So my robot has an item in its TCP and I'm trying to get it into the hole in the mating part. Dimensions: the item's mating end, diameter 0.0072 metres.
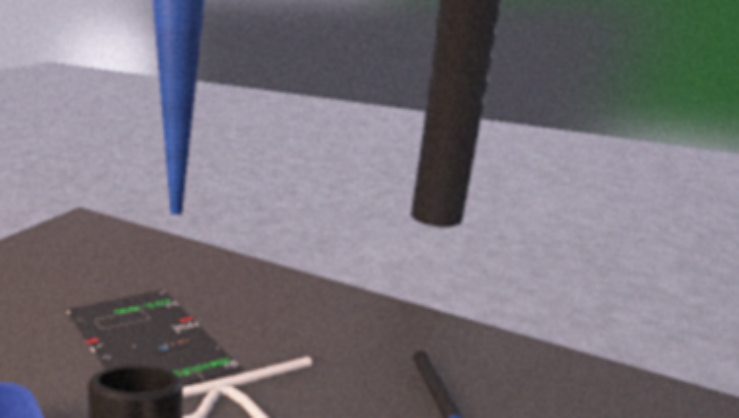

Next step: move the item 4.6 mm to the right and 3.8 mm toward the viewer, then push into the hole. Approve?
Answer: No. That move goes the wrong way. Shift the item 4.6 mm to the left and 3.8 mm toward the viewer. Then slide it straight in.

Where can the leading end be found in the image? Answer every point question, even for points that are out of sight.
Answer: (176, 214)

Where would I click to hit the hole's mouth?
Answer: (135, 379)

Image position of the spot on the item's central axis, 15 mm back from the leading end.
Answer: (177, 86)

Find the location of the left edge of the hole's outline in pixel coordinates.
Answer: (98, 378)

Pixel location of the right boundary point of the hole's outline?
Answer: (172, 379)

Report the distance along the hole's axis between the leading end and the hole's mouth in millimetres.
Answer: 18.9 mm

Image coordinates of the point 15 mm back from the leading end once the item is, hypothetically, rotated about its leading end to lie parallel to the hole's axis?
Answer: (177, 86)

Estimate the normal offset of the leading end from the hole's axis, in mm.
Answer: 6.0
